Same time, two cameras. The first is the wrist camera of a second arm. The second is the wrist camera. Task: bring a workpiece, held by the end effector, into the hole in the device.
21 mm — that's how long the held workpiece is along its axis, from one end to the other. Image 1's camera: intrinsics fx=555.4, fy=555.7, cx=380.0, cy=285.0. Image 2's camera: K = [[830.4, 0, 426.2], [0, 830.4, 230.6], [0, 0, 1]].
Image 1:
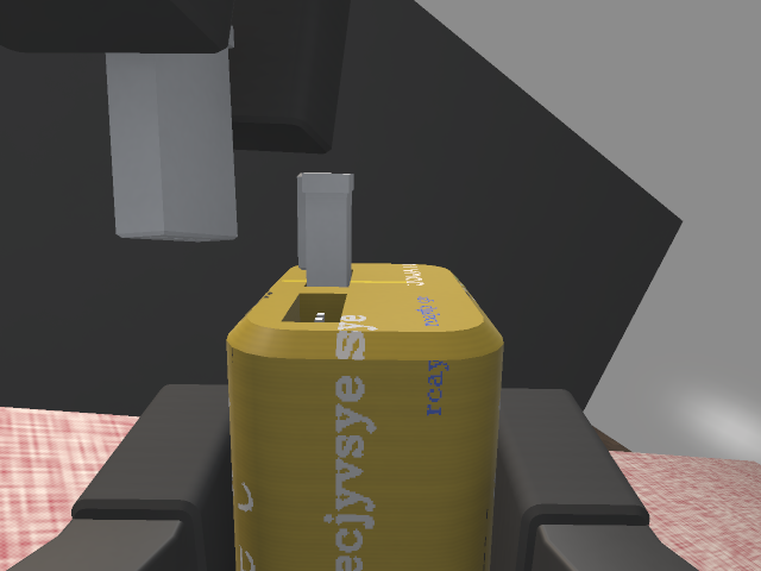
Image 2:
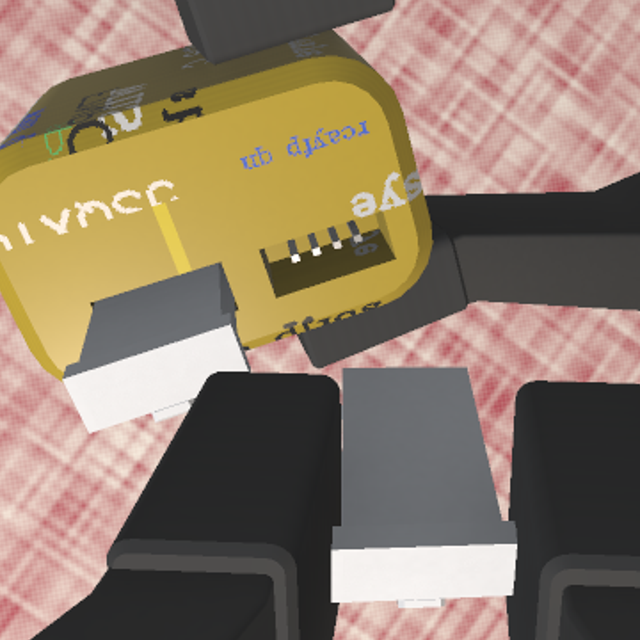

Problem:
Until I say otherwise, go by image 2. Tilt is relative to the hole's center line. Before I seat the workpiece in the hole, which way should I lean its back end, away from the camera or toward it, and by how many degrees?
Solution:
Toward the camera, by 2.6 degrees.
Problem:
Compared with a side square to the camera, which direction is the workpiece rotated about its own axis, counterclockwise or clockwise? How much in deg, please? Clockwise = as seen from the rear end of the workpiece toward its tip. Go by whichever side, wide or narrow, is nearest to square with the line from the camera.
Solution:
7.7° clockwise
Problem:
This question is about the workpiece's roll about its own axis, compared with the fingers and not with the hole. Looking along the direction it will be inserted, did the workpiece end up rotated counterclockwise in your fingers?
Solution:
No
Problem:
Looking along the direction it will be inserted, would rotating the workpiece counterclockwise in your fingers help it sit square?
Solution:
Yes
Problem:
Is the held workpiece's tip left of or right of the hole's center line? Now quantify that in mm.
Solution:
2 mm right
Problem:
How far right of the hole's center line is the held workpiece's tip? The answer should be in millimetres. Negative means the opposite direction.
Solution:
2
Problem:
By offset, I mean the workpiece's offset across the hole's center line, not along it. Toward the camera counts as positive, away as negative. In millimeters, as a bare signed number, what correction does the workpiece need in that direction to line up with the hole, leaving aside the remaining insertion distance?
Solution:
12
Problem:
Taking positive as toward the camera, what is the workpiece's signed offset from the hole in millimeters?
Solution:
-12 mm
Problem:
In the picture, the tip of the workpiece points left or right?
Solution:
right
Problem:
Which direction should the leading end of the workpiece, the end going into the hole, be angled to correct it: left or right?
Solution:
left
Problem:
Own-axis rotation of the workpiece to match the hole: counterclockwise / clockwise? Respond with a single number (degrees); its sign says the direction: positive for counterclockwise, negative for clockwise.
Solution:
15.7
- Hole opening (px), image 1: [317, 306]
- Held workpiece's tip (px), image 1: [182, 238]
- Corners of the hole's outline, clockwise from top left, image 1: [299, 293], [347, 293], [339, 322], [280, 321]
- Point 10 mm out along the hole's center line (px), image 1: [316, 200]
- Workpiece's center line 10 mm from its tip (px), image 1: [176, 124]
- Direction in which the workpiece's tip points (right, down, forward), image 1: [0.04, 1.00, 0.03]
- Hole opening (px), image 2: [329, 254]
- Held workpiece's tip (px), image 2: [403, 385]
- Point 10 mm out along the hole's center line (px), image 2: [346, 302]
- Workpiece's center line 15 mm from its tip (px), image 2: [417, 511]
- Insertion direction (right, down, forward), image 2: [-0.24, -0.35, 0.90]
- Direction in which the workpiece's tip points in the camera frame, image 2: [-0.09, -0.45, 0.89]
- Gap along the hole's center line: 7 mm
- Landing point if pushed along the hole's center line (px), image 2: [388, 350]
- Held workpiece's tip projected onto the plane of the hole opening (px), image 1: [186, 311]
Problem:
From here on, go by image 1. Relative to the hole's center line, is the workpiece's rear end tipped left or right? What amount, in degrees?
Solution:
1.0° left
